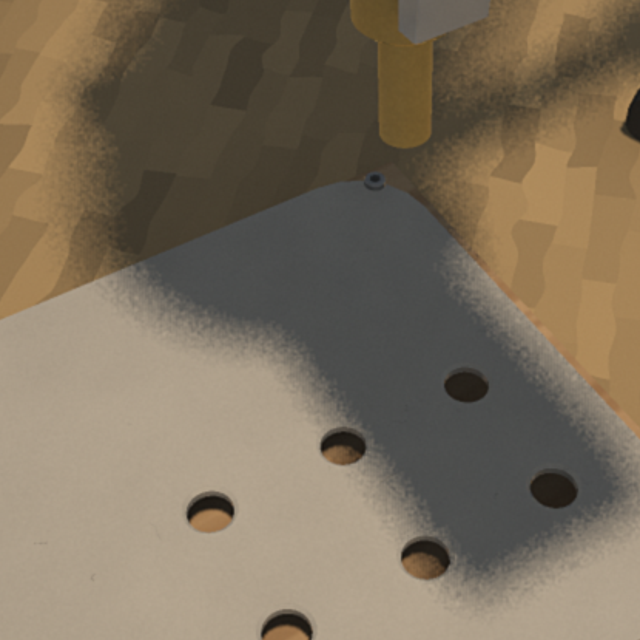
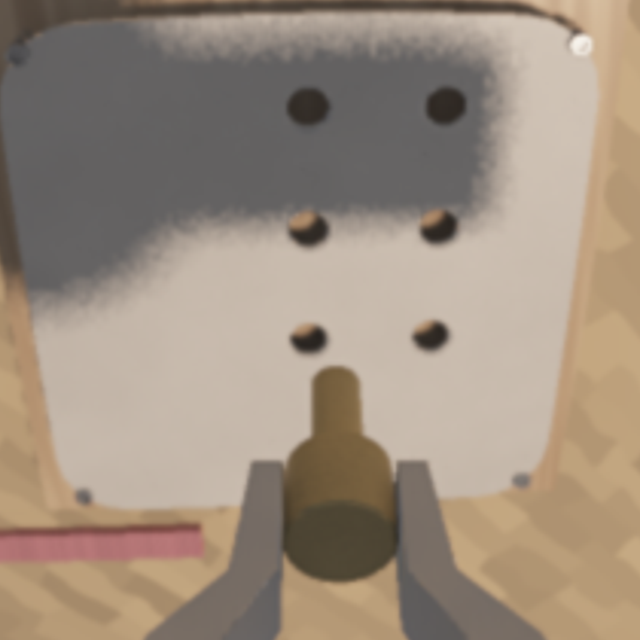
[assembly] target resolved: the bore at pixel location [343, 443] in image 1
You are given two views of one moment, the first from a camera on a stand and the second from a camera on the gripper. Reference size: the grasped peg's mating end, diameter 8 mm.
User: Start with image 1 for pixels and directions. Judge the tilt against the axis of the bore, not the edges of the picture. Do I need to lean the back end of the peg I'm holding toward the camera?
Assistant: Yes.
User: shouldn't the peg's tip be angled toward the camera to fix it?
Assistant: no
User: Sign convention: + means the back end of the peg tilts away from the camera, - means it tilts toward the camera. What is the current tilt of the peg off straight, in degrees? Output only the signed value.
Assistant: +3
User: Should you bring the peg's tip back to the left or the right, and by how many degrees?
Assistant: The left, 2°
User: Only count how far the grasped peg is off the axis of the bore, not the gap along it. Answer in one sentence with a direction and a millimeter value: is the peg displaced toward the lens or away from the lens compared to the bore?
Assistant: It is displaced 6 mm away from the lens.
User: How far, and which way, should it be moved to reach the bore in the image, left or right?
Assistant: 10 mm left
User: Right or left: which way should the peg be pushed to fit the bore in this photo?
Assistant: It should be pushed to the left.
